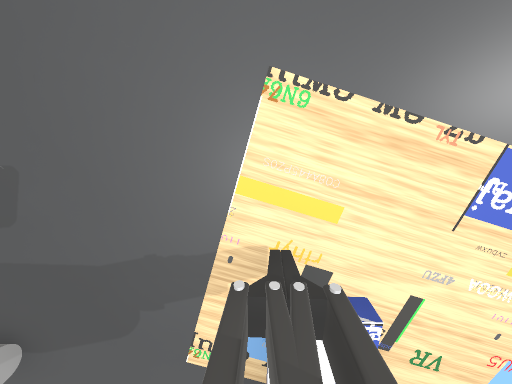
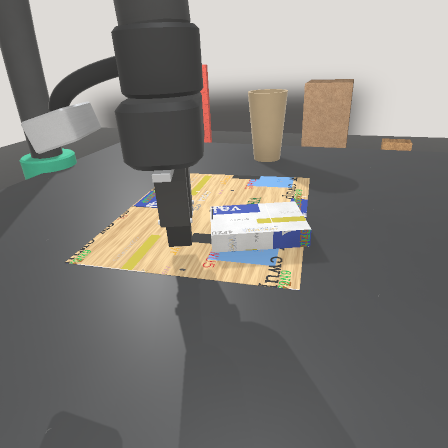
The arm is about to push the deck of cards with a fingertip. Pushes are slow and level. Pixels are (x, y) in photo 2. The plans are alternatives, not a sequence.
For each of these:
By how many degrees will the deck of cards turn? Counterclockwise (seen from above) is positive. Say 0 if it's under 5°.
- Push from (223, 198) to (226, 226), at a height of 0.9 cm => 34
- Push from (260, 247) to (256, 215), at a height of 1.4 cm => 0
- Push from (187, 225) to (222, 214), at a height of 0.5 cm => -22
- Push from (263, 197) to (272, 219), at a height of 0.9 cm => -13
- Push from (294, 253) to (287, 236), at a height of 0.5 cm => 18
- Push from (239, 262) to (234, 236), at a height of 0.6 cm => -20
